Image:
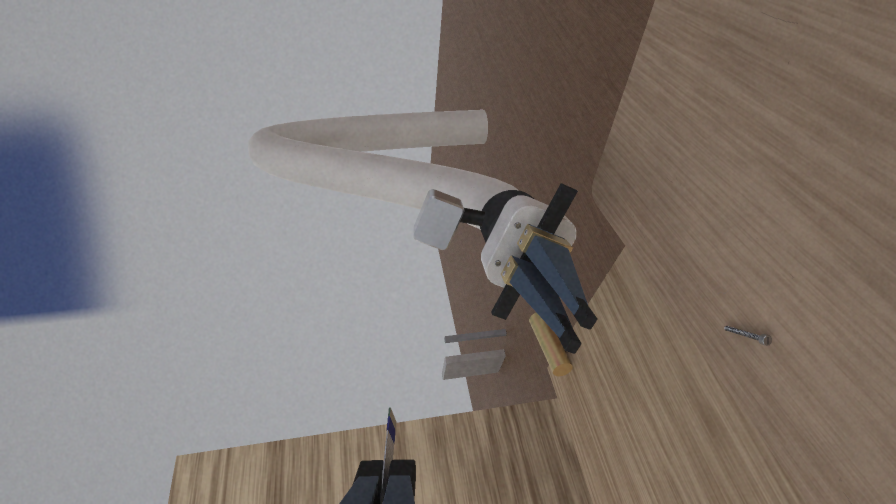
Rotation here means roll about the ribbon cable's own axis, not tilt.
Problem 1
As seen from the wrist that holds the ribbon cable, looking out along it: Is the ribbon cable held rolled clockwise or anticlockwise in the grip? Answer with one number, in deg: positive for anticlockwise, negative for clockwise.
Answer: 13
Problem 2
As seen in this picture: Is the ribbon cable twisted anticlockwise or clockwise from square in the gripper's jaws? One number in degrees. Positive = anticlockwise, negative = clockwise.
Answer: 13
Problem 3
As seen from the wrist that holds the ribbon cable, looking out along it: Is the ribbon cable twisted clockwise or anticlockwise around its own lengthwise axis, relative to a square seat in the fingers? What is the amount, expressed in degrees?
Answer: anticlockwise, 13°
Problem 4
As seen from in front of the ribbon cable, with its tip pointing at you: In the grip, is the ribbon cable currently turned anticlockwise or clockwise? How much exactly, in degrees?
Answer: clockwise, 13°
